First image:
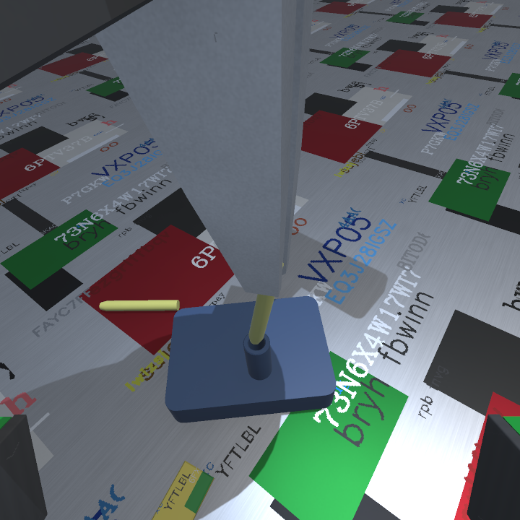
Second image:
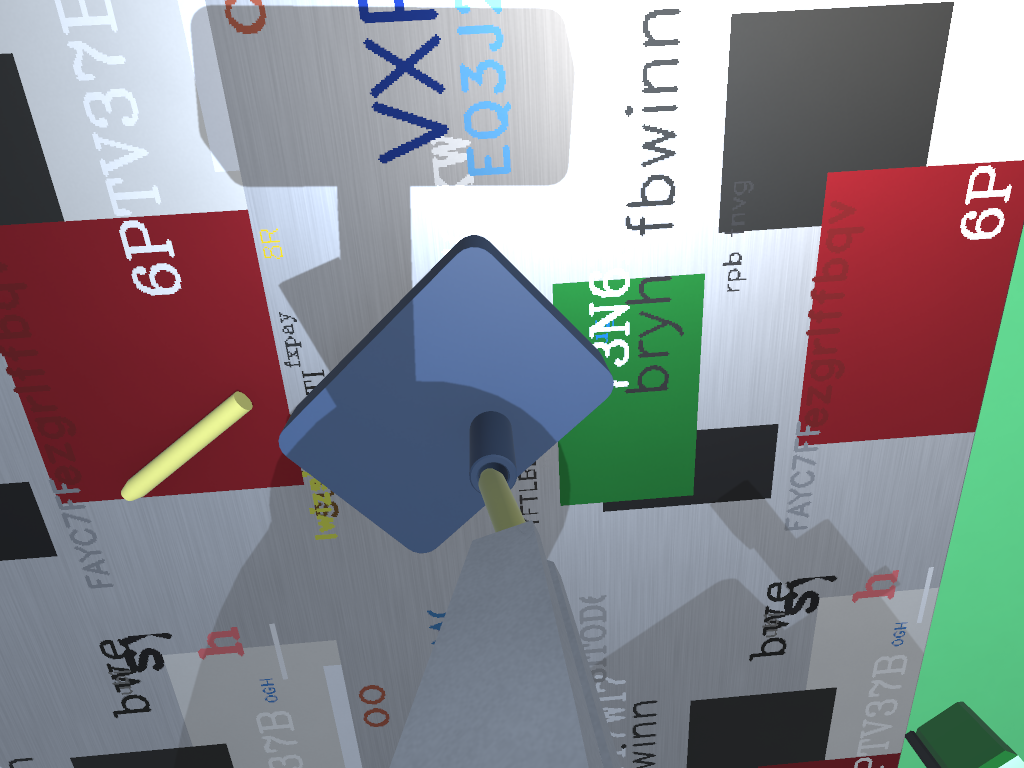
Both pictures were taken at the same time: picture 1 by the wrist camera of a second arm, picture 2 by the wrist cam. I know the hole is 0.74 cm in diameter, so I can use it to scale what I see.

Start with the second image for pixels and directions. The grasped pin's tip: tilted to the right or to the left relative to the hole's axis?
Left
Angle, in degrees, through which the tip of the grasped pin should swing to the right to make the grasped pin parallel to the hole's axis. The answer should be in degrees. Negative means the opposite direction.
8.2
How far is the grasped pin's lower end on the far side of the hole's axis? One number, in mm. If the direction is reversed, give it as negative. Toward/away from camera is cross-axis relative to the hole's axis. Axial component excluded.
-0.3
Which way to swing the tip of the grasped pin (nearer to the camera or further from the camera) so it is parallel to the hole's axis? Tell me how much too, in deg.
Nearer, 8.1 degrees
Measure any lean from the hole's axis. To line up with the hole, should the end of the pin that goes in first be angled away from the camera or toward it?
toward
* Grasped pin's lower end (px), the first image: x=255, y=339
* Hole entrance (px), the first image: x=256, y=342
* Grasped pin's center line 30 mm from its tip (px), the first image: x=265, y=297
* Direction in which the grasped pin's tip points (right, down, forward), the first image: [-0.14, 0.69, 0.71]
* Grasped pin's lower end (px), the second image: x=489, y=477
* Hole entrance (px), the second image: x=493, y=476
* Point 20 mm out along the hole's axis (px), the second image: x=495, y=523
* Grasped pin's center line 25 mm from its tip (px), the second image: x=508, y=521
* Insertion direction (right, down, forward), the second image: [-0.06, -0.38, 0.92]
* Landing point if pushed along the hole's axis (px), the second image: x=489, y=475
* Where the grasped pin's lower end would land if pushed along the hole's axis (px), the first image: x=255, y=340
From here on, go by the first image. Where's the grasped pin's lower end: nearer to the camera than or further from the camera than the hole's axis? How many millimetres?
Further, 0.9 mm
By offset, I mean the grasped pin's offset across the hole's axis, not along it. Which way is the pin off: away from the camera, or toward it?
away
